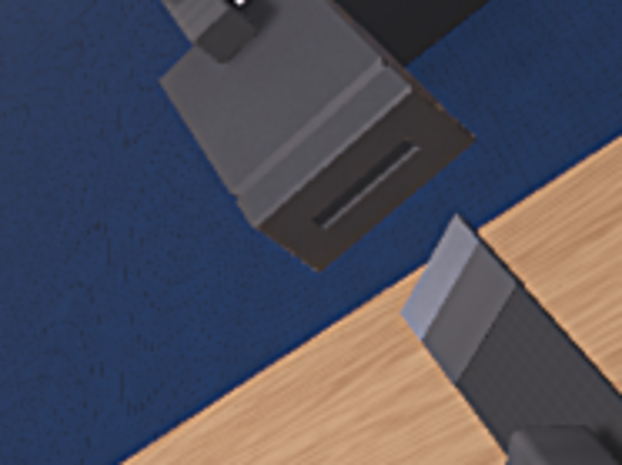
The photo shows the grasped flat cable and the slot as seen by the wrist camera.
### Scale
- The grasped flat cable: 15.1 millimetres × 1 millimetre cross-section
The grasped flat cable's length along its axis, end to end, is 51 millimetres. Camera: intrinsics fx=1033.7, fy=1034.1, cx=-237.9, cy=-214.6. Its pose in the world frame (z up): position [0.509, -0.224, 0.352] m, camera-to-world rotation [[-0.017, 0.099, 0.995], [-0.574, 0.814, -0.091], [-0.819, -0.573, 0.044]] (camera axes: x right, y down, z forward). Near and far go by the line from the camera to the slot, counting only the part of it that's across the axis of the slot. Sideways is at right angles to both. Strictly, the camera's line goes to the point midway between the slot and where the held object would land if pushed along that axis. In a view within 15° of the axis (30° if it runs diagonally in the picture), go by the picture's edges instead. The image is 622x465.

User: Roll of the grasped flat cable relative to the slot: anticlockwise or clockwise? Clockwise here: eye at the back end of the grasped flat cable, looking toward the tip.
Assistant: Anticlockwise

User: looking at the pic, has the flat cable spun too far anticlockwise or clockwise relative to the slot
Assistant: anticlockwise

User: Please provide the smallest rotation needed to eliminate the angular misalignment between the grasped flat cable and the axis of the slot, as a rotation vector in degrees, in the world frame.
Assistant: [0, 1, 1]

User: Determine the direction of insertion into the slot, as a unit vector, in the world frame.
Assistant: [0.91, -0.34, 0.24]

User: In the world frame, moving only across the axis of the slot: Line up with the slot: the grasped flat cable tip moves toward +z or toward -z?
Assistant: -z

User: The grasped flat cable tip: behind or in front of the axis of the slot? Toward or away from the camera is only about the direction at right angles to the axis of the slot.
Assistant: In front

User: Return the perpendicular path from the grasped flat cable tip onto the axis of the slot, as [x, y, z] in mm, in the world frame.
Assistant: [0.7, 0.4, -2.0]
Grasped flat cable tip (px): (430, 265)
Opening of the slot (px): (364, 184)
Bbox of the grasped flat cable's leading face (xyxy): [399, 214, 463, 314]
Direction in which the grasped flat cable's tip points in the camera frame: [-0.02, -0.34, 0.94]
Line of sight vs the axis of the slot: 48.4°
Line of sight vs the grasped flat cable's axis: 53.2°
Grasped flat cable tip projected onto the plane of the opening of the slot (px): (356, 174)
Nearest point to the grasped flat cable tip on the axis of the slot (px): (439, 275)
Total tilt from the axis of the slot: 1.2°
